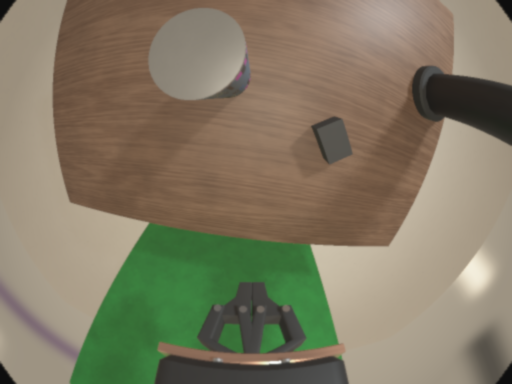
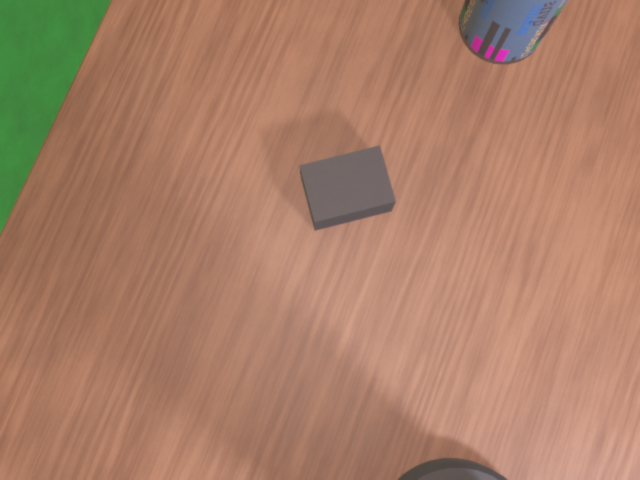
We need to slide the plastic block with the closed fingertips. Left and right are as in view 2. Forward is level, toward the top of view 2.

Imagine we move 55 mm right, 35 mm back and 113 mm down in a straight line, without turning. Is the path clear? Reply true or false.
true
